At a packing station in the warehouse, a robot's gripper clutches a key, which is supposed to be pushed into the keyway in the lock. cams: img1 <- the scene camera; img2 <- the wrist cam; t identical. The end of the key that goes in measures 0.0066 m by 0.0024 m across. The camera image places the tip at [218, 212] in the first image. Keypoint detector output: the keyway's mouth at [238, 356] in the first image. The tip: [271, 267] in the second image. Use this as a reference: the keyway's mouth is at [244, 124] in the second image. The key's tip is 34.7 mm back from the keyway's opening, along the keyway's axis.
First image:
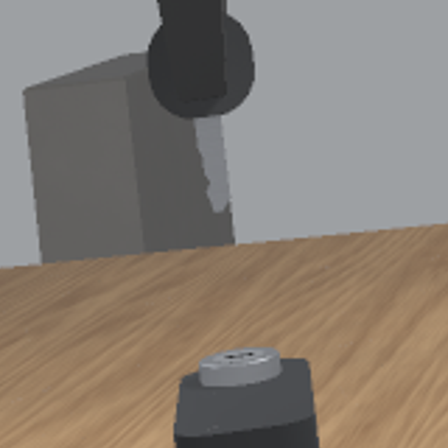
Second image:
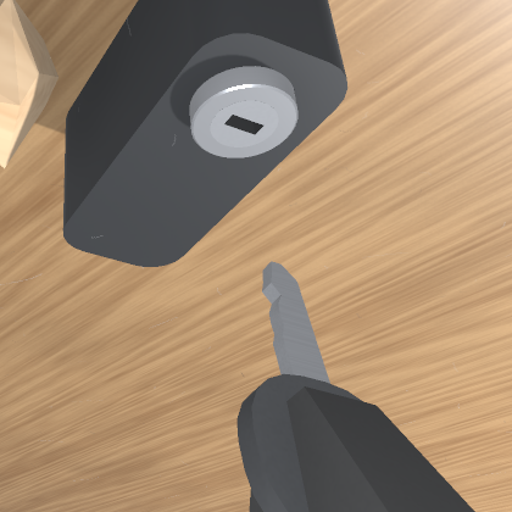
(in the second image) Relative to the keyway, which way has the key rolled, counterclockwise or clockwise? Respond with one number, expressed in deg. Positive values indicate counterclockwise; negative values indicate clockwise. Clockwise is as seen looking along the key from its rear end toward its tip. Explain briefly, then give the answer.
Across its tip, its midline runs from [267, 271] to [276, 262]
Matched to the keyway, that would run from [267, 272] to [276, 262]
So it's rolled about 1° clockwise
=> -1
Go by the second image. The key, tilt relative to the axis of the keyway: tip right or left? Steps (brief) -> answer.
Tip at [271, 267]
20 mm back along its center line: [301, 366]
If it were straight, that would be at [287, 378]
The difference has a component of 15.2 px right
At about 7.06 px/mm, that's 15.2 / 7.06 = 2.2 mm
Its rear end leans asin(2.2 / 20) = 6° that way, so its tip points left
=> Left
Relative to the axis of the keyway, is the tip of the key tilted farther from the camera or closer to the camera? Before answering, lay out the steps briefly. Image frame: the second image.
Tip at [271, 267]
20 mm back along its center line: [301, 366]
If it were straight, that would be at [287, 378]
The difference has a component of 8.0 px closer to the camera
At about 2.88 px/mm, that's 8.0 / 2.88 = 2.8 mm
Its rear end leans asin(2.8 / 20) = 8° that way, so its tip points farther from the camera
=> Farther
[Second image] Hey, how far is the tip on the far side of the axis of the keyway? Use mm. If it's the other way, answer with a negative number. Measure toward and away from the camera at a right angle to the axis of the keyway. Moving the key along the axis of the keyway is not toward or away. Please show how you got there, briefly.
The second image: tip at [271, 267], keyway at [244, 124]
The first image: tip at [218, 212], keyway at [238, 356]
Let g be the gap along the axis, d the offset away from the second image's camera, and s the offset to the right in the second image
s ≈ 1.3 mm
In the second image it looks 23.6 mm out along the axis: 0.73 g + 0.68 d = 23.6
In the first image it looks 34.7 mm out along the axis: 0.98 g - 0.15 d + 0.12 s = 34.7
Solving: g = 34.8 mm, d = -2.7 mm
=> -2.7
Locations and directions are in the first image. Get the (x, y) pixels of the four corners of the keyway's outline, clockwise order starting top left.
[224, 356], [253, 352], [253, 355], [224, 359]
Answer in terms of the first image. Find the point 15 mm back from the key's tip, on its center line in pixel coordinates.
[211, 151]
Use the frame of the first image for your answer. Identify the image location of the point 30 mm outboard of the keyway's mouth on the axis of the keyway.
[224, 232]
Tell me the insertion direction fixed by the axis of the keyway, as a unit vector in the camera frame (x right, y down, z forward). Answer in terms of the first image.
[0.12, 0.99, -0.09]
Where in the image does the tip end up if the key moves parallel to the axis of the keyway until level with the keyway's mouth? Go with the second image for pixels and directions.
[249, 112]
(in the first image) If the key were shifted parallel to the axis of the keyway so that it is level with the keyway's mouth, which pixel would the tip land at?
[235, 354]
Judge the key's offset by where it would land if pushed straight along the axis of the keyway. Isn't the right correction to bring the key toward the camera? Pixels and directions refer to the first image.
Yes
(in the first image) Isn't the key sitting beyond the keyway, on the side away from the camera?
Yes
